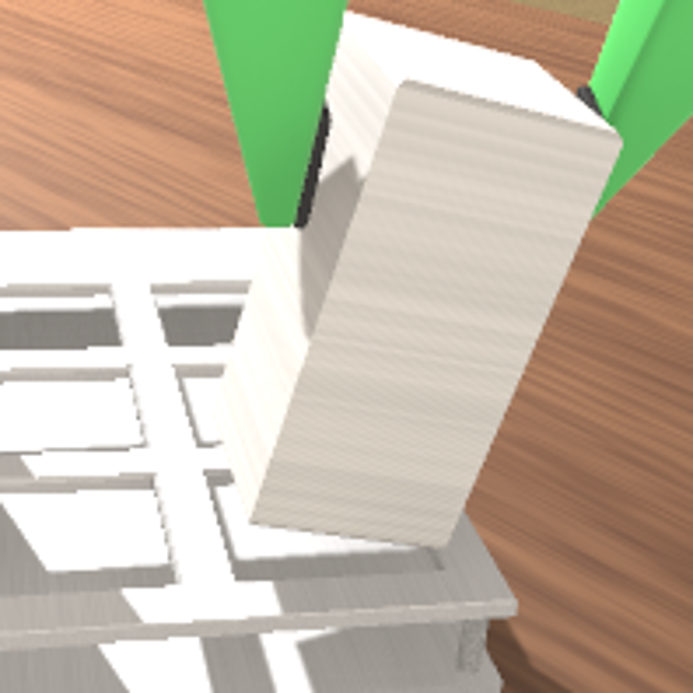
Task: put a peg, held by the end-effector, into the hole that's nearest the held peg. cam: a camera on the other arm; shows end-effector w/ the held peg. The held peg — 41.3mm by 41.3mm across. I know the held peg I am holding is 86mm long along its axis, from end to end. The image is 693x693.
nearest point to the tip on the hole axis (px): (323, 485)
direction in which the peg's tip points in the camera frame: [-0.28, 0.81, 0.52]
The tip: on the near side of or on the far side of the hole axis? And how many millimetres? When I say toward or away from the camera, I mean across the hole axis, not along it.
far side, 1 mm
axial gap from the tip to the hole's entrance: 8 mm
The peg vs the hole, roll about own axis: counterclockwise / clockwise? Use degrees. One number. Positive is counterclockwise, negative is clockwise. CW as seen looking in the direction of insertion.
+2
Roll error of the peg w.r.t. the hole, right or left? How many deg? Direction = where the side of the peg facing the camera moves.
right, 2°
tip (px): (322, 482)
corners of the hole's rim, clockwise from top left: (207, 471), (391, 463), (445, 567), (238, 579)
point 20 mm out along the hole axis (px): (328, 432)
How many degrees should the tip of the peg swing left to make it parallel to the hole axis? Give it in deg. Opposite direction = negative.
-13
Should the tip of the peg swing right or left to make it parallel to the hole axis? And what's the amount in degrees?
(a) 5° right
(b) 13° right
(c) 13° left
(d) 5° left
b
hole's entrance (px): (320, 517)
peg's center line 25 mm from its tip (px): (361, 376)
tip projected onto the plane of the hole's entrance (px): (319, 514)
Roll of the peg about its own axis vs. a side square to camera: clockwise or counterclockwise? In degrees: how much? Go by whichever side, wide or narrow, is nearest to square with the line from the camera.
counterclockwise, 24°
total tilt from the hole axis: 13°
